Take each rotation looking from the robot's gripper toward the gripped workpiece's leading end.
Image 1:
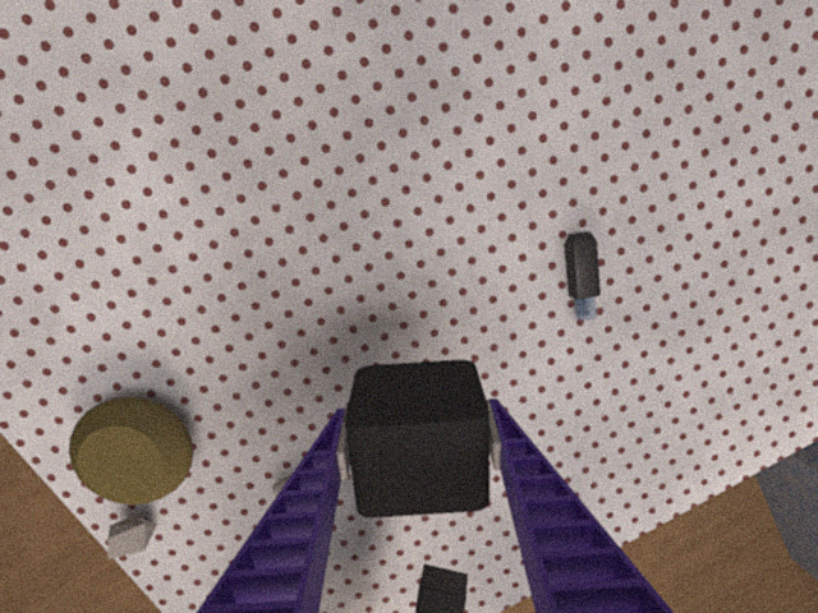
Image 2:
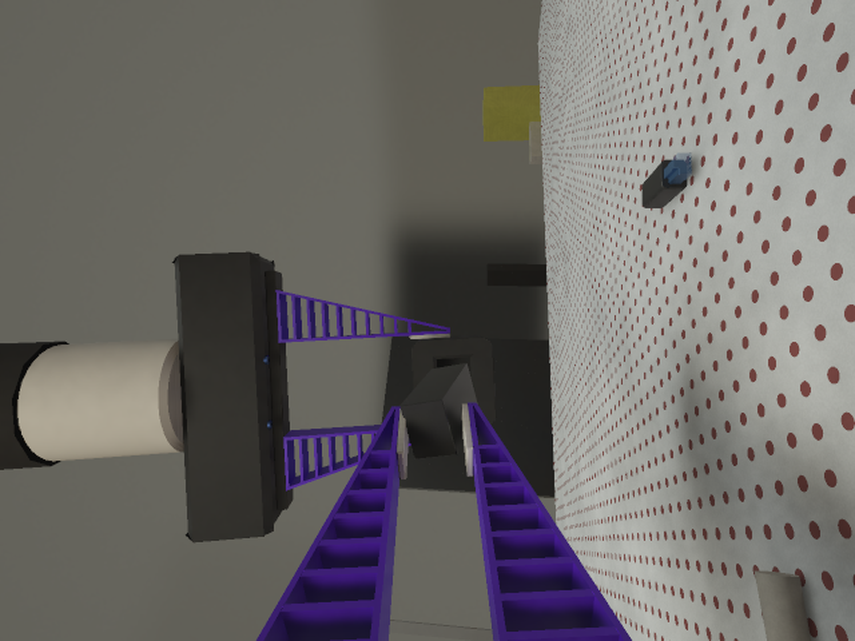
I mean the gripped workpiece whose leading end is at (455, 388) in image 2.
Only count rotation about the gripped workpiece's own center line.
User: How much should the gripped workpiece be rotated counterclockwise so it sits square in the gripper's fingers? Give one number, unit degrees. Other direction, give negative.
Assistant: -12.2
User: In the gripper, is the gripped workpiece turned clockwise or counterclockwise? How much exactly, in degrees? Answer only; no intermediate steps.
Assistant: 12.2° counterclockwise
